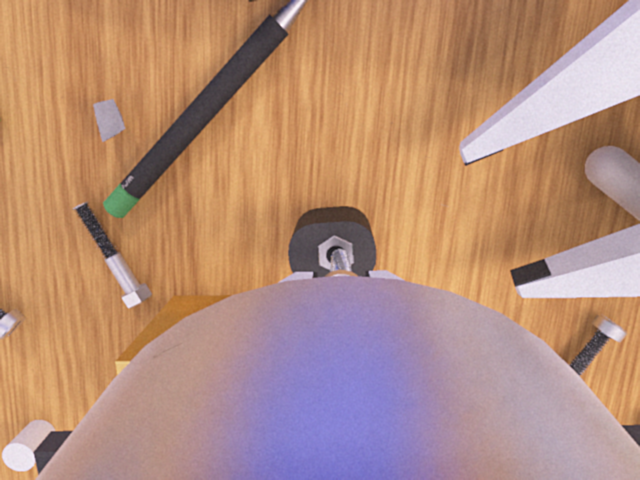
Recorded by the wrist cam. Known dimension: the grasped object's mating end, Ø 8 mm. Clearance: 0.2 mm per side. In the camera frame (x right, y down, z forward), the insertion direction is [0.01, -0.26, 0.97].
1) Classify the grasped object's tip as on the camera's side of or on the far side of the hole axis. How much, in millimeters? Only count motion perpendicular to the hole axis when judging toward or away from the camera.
Far side, 0.5 mm

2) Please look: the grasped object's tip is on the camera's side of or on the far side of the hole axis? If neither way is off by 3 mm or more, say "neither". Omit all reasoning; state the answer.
neither

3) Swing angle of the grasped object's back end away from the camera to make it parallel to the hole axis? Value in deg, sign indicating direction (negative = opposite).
2

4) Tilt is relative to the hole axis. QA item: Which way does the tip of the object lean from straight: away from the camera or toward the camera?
The tip leans 2° away from the camera.
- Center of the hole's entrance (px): (335, 255)
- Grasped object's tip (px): (340, 258)
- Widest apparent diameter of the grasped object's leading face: 19 px
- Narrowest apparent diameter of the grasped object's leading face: 18 px
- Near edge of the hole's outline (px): (335, 245)
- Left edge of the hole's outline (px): (325, 255)
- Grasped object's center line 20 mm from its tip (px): (340, 271)
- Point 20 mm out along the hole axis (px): (335, 269)
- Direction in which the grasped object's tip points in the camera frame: [0.01, -0.22, 0.98]
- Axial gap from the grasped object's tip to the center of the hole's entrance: 2.9 mm
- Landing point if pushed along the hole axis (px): (340, 256)
